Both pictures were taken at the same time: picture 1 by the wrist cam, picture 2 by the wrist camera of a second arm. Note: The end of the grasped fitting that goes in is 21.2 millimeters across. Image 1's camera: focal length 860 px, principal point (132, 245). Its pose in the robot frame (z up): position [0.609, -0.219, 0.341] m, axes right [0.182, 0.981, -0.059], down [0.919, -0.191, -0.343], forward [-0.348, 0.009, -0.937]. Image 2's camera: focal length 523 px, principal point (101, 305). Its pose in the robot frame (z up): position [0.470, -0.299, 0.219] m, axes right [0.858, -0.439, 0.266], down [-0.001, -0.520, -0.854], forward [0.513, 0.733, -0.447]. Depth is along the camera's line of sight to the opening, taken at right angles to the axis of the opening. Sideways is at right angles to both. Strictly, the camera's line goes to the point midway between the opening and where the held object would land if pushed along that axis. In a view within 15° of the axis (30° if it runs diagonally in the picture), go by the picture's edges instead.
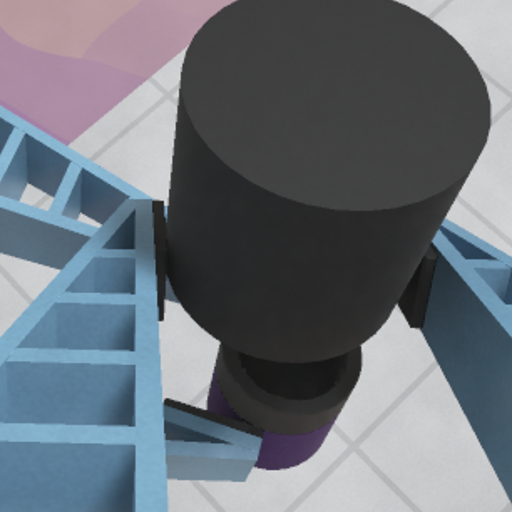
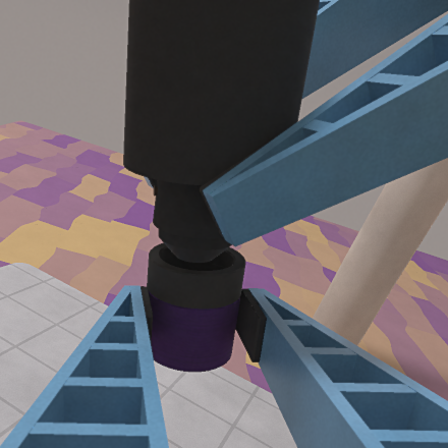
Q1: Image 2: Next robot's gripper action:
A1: Shift the grasped fitting 1 mm right and 8 mm farther from the camera. Then push it straight in.
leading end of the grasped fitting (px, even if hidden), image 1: (261, 322)
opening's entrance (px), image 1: (291, 348)
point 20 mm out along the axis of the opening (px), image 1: (311, 298)
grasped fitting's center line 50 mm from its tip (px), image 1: (309, 166)
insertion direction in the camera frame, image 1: [-0.02, 0.55, 0.83]
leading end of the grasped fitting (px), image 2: (194, 255)
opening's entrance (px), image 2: (196, 255)
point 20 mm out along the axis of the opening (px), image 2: (204, 188)
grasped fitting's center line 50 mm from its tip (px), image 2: (215, 59)
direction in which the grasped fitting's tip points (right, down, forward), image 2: [-0.02, 0.89, 0.45]
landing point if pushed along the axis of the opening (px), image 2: (193, 265)
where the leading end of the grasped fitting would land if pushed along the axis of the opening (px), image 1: (258, 329)

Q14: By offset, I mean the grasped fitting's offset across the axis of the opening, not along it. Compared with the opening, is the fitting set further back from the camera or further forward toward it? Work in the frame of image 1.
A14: Further back

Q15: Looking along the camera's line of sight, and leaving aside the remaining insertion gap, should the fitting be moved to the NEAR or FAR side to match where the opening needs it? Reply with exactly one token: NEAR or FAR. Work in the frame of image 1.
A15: NEAR
